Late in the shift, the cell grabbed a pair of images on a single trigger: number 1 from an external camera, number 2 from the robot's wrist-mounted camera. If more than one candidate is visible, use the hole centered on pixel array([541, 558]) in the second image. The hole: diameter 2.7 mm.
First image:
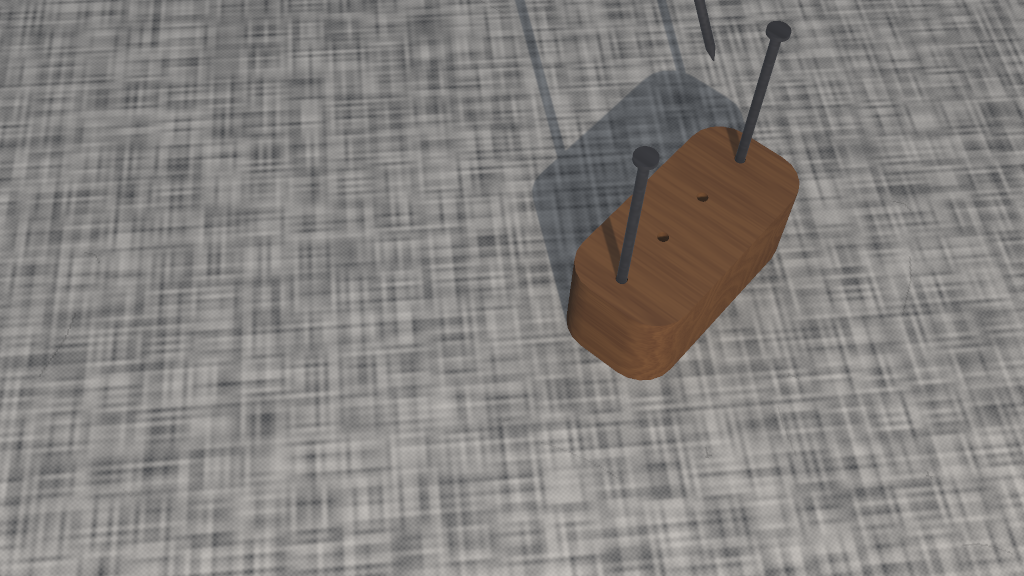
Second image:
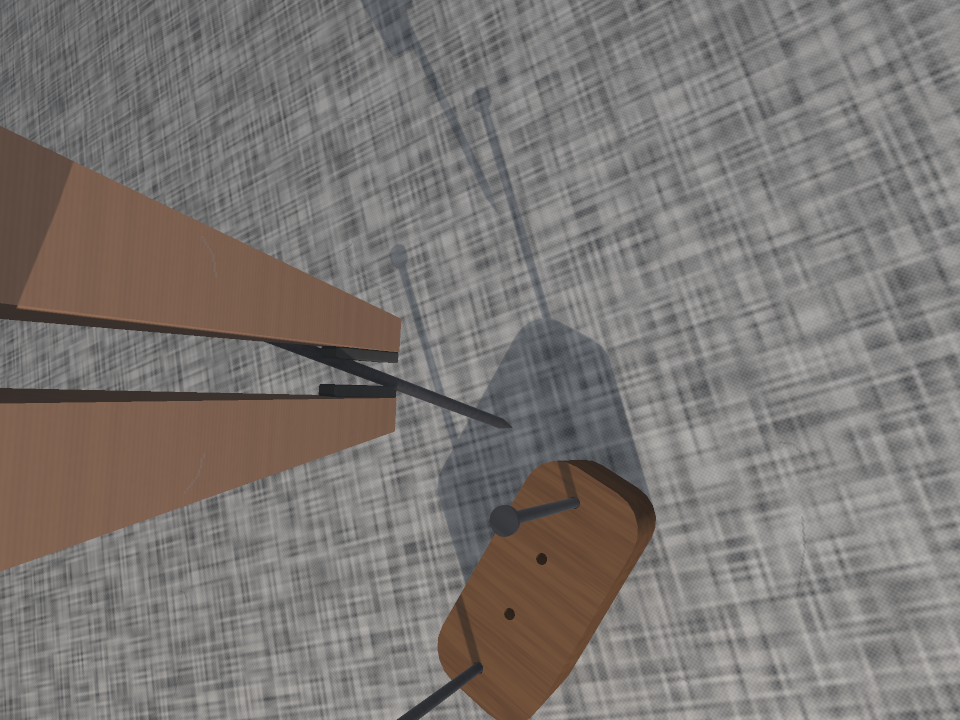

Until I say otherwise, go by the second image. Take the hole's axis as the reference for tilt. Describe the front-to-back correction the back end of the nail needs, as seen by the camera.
Leaning toward the camera

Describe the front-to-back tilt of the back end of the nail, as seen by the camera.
Leaning away from the camera

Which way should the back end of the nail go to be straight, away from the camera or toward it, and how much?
Toward the camera, 20 degrees.

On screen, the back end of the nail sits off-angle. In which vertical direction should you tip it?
Down

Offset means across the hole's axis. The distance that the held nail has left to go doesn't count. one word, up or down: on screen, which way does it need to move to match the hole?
down

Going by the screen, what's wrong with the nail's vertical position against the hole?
It's high

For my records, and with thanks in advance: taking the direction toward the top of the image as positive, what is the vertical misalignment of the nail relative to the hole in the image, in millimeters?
+29.5 mm
